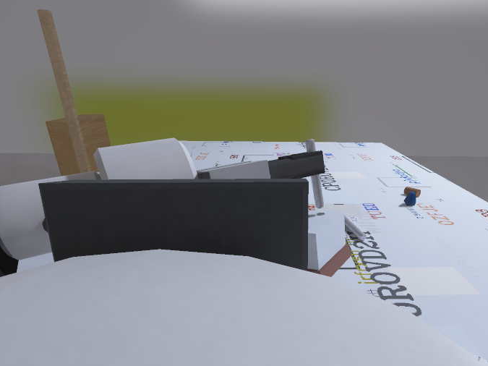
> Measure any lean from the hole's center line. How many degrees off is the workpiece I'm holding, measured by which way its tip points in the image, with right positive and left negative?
4°

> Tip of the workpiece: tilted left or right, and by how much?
Right by 4°
